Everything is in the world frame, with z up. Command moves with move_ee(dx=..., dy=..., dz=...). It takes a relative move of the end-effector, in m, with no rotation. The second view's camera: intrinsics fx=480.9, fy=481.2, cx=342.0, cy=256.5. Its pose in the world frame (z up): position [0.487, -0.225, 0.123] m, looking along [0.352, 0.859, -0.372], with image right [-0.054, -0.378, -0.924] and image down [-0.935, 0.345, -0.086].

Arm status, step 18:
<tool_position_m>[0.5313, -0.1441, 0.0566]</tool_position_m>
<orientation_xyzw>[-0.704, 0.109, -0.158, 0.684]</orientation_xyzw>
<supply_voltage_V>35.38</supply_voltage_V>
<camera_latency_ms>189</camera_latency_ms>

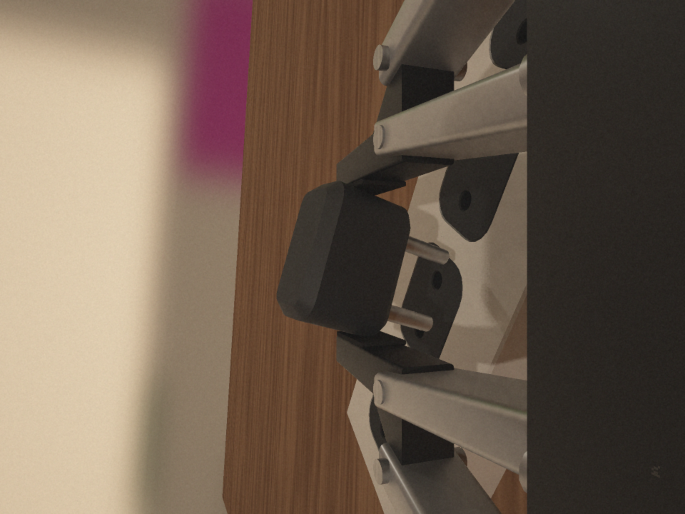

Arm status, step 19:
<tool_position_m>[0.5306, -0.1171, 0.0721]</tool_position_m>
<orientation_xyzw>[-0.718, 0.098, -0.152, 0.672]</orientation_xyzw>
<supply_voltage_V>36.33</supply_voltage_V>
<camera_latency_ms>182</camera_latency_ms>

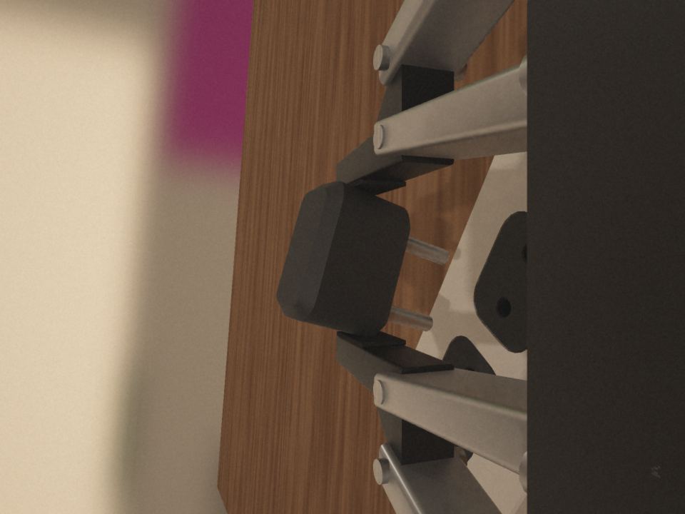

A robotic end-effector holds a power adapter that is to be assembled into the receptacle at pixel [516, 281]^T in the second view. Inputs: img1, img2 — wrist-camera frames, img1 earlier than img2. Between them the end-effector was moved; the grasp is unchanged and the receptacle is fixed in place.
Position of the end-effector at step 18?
[0.5313, -0.1441, 0.0566]
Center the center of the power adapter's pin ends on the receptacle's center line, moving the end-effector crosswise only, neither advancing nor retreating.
move_ee(dx=0.0034, dy=-0.0035, dz=0.0000)
